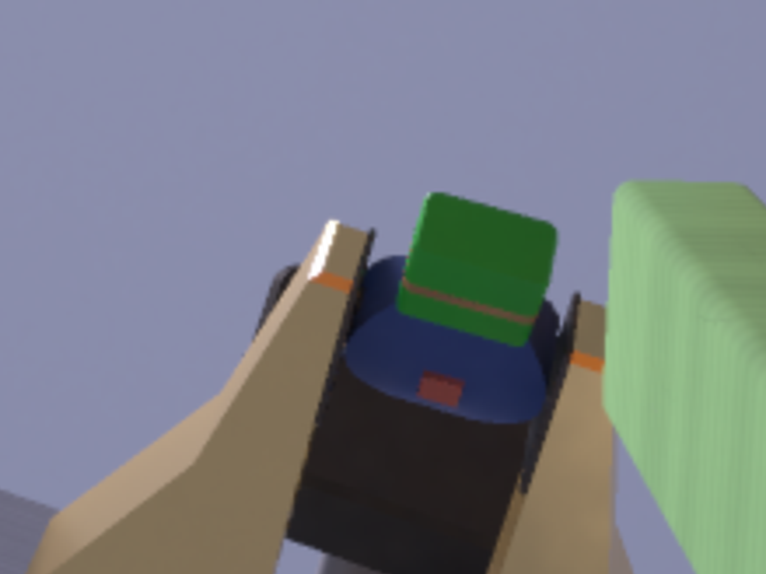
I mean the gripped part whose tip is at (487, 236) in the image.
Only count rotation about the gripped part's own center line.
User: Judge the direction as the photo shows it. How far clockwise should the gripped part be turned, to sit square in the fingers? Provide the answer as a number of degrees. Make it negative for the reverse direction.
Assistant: 2
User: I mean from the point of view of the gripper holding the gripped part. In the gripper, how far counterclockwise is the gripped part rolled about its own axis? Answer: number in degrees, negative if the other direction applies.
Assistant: -2
